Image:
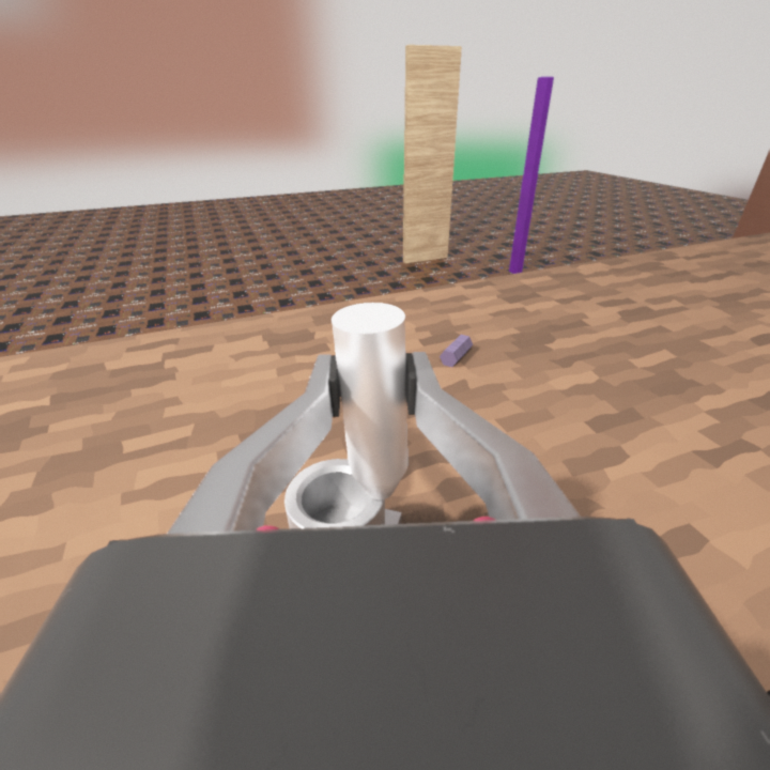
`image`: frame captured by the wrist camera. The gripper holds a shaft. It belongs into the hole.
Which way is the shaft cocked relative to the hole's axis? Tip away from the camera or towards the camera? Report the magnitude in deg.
Towards, 0.9 degrees
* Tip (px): (380,488)
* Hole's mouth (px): (335,492)
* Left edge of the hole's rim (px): (300,495)
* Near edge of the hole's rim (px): (335,519)
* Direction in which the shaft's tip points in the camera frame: [0.04, 0.84, 0.54]
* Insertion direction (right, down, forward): [0.01, 0.83, 0.55]
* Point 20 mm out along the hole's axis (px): (330,452)
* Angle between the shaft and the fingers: 90.8 degrees
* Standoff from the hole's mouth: 1.2 mm
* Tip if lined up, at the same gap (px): (334,490)
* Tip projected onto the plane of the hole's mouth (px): (380,491)
